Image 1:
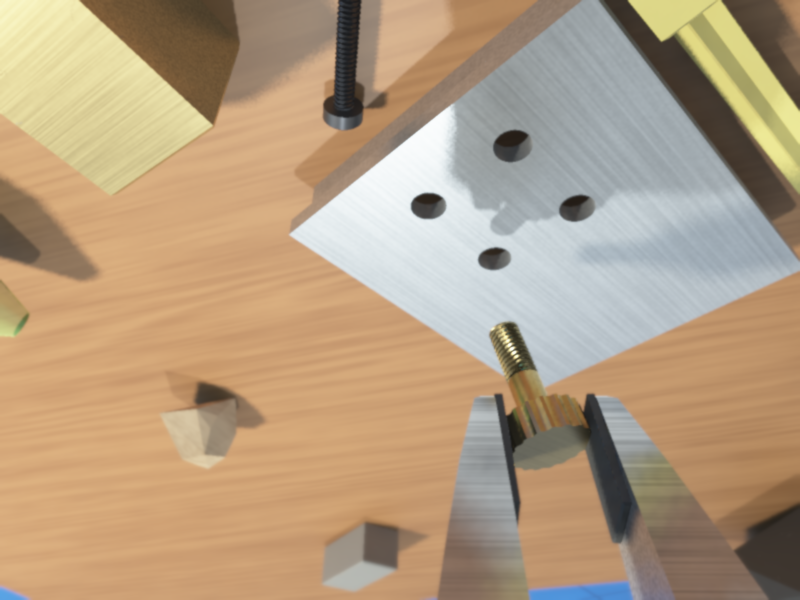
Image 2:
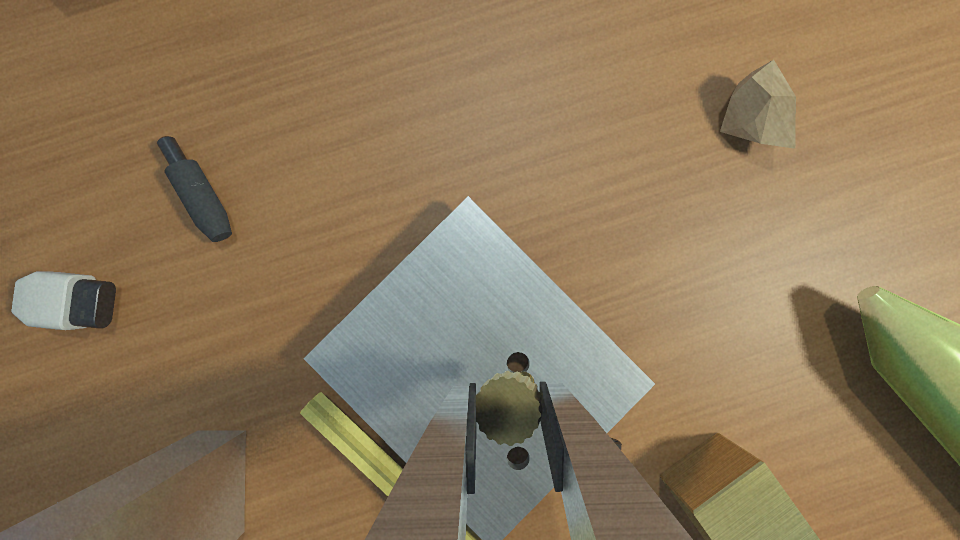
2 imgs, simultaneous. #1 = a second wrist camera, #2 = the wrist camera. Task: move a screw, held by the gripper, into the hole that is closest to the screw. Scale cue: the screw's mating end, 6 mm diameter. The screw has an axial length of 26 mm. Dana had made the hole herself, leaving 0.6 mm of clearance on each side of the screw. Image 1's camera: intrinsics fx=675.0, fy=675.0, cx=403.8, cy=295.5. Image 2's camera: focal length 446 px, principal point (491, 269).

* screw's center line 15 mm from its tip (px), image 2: (514, 397)
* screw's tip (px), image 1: (503, 330)
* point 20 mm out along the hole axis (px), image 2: (523, 377)
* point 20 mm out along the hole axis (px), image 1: (502, 334)
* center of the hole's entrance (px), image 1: (494, 259)

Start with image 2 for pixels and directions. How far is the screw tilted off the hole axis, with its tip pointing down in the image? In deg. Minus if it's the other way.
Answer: -1
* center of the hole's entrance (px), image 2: (518, 363)
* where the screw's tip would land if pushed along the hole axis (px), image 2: (518, 367)

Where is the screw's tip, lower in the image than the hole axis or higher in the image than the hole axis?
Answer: lower

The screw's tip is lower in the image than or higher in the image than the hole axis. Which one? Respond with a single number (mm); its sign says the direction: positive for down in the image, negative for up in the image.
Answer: 1
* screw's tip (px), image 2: (523, 382)
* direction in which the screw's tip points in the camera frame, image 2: [0.21, 0.01, 0.98]
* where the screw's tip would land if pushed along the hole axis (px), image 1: (495, 254)
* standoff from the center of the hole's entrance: 20 mm
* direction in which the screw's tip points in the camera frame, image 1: [-0.22, -0.73, 0.65]
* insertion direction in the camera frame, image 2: [-0.01, 0.03, 1.00]
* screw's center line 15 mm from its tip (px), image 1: (530, 395)
